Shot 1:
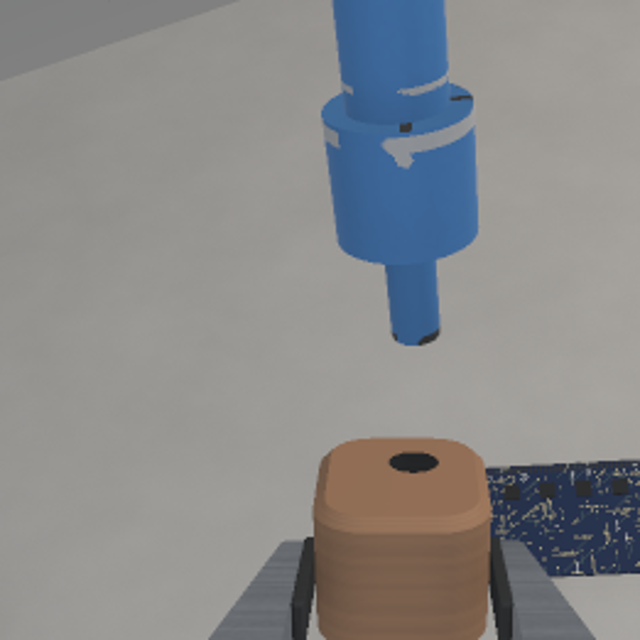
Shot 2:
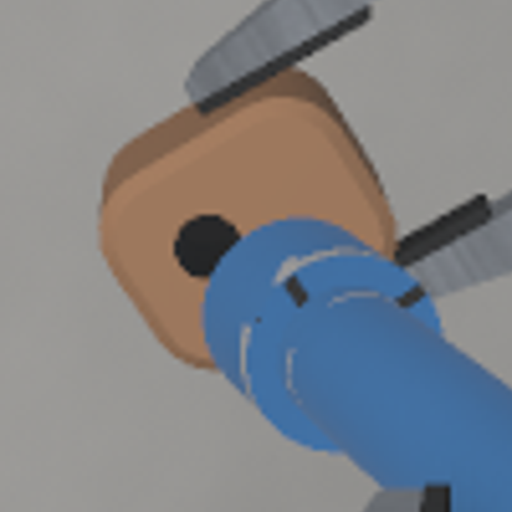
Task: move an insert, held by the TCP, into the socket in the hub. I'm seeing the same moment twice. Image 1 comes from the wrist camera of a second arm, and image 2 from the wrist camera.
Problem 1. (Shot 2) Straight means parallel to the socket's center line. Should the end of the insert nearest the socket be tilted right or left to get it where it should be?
right
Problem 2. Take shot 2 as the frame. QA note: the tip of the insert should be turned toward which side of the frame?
Right
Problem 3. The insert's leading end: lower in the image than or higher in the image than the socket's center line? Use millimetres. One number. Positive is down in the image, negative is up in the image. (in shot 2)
-2.1
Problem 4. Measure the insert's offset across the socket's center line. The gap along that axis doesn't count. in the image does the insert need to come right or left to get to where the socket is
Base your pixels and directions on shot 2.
left
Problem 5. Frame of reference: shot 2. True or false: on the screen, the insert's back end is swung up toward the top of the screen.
True
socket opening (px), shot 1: (413, 462)
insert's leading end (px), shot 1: (416, 333)
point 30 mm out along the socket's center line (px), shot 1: (414, 199)
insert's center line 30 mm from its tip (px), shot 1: (391, 41)
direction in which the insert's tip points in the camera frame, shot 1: [0.08, 0.79, 0.61]
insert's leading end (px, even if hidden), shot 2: (254, 276)
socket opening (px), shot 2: (208, 247)
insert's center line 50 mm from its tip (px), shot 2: (476, 465)
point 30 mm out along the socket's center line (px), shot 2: (216, 355)
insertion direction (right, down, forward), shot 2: [-0.15, -0.31, 0.94]
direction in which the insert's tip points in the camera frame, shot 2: [-0.37, -0.26, 0.89]
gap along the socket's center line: 16.7 mm
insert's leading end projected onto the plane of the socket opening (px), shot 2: (246, 222)
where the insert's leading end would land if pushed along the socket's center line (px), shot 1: (415, 476)
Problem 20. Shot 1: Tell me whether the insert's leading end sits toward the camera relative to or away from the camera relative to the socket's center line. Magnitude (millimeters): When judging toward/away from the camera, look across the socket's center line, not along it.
toward, 3.9 mm
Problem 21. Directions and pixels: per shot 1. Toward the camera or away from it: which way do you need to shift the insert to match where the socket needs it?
Away
